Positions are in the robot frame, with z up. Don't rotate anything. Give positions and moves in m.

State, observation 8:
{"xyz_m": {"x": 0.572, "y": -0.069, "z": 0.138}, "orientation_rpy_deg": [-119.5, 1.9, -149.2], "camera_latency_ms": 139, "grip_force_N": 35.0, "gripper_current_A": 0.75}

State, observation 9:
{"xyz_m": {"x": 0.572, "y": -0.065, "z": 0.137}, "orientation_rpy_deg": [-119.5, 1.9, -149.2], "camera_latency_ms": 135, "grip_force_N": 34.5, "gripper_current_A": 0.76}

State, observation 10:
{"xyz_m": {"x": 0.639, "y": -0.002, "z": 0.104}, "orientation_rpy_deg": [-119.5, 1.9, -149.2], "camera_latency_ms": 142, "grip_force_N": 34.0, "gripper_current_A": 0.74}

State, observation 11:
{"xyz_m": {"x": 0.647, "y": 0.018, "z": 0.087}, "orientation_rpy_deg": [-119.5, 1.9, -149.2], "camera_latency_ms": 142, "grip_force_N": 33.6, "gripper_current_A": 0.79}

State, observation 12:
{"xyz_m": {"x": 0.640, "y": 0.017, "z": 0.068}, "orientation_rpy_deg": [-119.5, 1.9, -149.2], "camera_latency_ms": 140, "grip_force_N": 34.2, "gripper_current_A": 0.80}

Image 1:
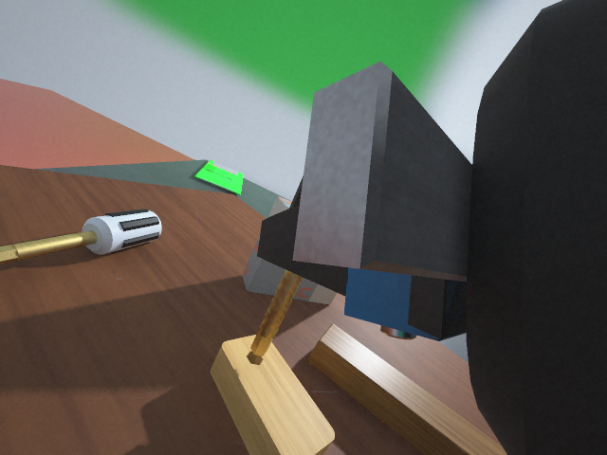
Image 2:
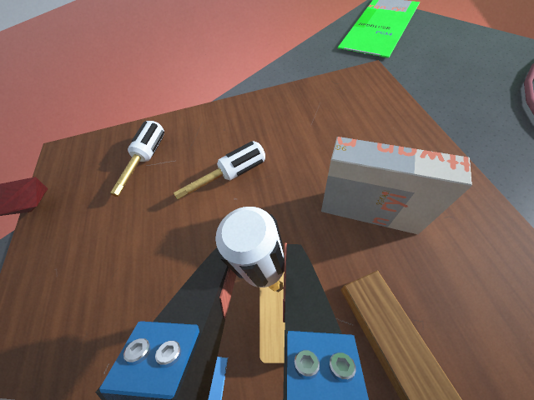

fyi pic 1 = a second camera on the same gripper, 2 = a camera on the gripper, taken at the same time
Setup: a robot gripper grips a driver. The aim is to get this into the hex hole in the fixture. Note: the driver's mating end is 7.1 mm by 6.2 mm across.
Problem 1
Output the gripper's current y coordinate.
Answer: 0.017 m
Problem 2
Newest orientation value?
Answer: [-119.5, 1.9, -149.2]
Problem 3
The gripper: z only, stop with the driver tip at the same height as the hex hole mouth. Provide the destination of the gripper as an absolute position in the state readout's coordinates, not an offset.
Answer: {"x": 0.640, "y": 0.017, "z": 0.062}
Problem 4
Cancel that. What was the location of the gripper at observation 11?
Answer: {"x": 0.647, "y": 0.018, "z": 0.087}
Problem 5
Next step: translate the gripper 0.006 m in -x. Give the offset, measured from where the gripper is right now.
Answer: {"x": -0.006, "y": 0.000, "z": 0.000}
